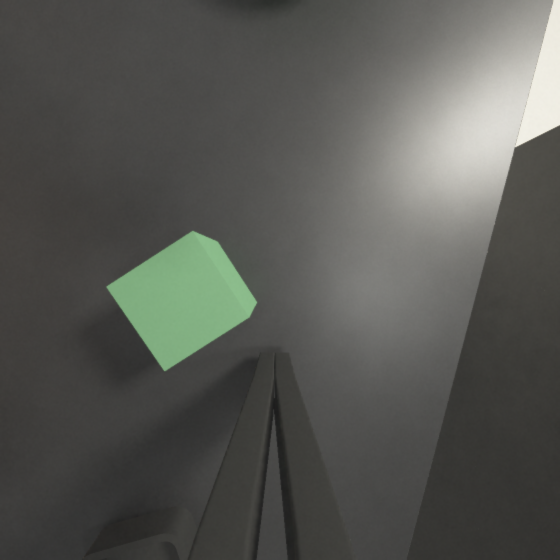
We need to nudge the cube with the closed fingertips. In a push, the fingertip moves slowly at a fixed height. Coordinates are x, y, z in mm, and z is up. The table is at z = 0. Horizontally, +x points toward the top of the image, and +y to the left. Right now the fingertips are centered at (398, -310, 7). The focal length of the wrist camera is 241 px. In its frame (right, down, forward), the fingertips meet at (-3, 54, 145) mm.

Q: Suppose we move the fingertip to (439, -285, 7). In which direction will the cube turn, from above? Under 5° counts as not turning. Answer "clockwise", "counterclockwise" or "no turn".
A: counterclockwise

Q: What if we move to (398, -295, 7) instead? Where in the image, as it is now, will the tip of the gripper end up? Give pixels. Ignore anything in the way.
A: (249, 370)
